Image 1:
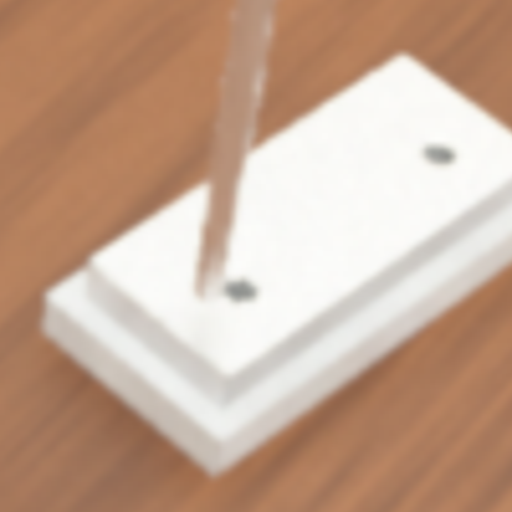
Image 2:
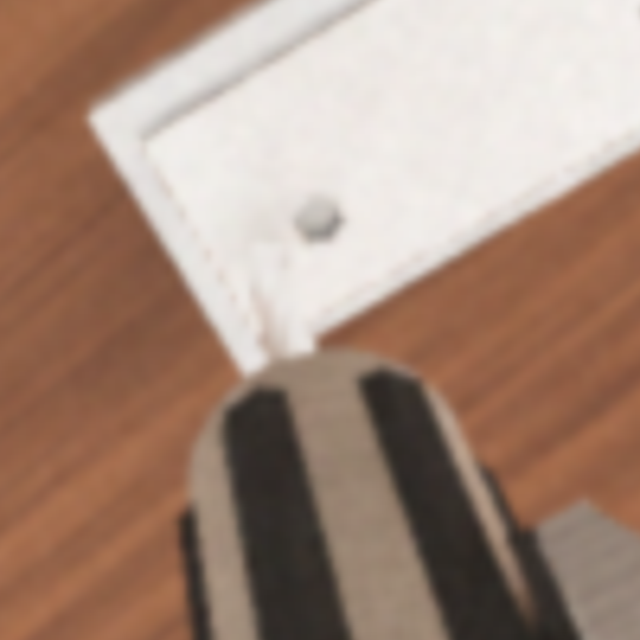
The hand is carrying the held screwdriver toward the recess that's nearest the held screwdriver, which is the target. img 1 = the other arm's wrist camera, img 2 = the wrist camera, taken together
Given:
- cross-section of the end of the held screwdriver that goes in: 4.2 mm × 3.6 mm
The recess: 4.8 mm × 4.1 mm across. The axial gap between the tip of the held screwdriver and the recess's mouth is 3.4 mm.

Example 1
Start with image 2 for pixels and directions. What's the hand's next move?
Move the held screwdriver 5.2 mm right and 3.2 mm toward the top of the picture. Then guide it straight in.
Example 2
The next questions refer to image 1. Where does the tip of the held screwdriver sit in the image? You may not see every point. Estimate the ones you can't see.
(207, 292)
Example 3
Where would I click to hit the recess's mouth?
(240, 288)
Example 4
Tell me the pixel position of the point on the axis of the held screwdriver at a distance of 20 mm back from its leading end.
(227, 173)
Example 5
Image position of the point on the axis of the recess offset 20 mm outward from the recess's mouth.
(260, 170)
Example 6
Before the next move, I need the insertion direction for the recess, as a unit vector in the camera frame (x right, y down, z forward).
[-0.08, 0.57, 0.82]
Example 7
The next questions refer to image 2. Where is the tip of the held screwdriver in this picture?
(263, 260)
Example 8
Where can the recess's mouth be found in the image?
(318, 219)
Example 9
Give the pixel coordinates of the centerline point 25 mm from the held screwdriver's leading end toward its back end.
(284, 332)
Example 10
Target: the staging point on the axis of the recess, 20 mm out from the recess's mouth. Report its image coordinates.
(337, 270)
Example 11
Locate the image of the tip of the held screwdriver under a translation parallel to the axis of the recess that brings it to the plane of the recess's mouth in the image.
(261, 251)
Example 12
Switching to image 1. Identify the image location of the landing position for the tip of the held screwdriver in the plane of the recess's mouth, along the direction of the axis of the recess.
(204, 311)
